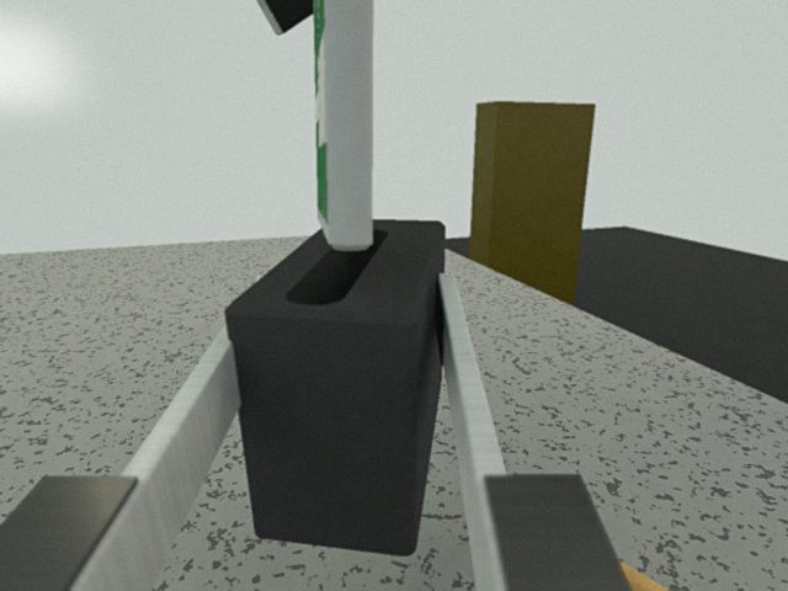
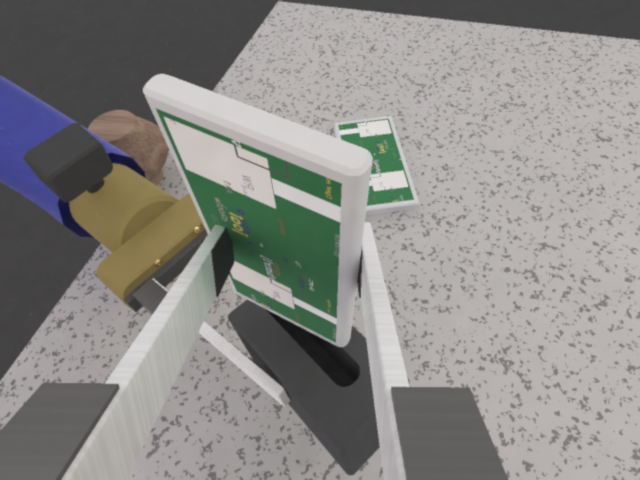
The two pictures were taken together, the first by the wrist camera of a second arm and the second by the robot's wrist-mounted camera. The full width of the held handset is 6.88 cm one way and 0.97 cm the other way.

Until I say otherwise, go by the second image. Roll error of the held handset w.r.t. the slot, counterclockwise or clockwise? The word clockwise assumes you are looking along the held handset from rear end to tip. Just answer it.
counterclockwise
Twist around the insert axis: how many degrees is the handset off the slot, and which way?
20°, counterclockwise
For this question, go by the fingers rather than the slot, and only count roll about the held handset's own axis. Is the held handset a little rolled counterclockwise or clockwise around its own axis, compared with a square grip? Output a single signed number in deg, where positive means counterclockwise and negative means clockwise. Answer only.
-28
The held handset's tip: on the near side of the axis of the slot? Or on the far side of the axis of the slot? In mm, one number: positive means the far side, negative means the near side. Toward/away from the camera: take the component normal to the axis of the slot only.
8.5
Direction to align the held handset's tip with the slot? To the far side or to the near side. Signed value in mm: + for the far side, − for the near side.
-8.5
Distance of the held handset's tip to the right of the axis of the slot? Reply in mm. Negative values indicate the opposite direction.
-4.8
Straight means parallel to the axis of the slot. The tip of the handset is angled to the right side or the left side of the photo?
It is angled to the left side.
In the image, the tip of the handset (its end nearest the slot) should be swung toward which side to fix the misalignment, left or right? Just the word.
right
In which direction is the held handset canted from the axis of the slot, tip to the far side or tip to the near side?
far side
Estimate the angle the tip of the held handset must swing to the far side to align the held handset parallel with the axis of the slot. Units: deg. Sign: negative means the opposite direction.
-7
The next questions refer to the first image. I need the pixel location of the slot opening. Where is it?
(346, 258)
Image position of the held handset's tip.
(339, 232)
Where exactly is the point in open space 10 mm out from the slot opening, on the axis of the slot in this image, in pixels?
(344, 226)
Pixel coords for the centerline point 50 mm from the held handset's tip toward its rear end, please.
(337, 35)
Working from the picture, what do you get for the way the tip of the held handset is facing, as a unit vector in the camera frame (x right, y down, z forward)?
[-0.01, 0.97, 0.23]
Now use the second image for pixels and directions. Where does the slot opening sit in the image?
(306, 331)
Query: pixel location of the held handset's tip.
(290, 312)
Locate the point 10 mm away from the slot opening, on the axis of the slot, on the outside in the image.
(303, 323)
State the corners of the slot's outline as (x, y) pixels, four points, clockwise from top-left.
(254, 298), (275, 281), (365, 371), (343, 392)
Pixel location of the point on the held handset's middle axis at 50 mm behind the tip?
(280, 267)
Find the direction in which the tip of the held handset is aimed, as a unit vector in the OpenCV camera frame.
[0.02, 0.52, 0.85]
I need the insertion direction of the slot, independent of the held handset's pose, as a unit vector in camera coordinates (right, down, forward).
[0.11, 0.61, 0.79]
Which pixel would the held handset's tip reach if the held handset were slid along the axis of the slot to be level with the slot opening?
(293, 321)
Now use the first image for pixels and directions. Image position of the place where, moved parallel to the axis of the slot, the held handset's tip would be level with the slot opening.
(341, 269)
